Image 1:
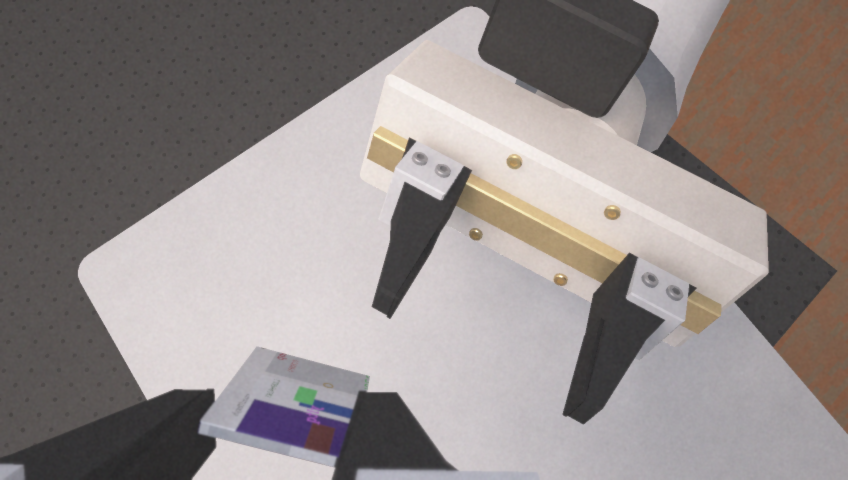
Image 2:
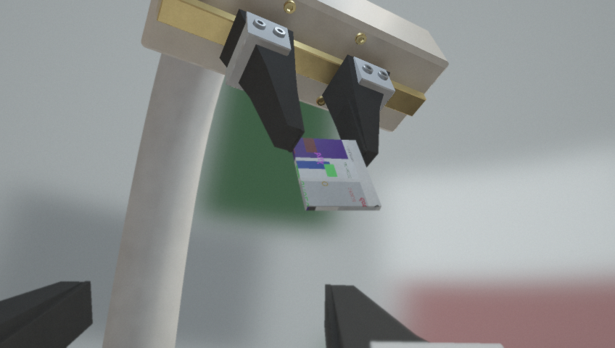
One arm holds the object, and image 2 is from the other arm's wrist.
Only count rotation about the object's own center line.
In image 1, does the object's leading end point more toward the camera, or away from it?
away
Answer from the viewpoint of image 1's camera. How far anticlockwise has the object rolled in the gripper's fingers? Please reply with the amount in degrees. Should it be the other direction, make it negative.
-15
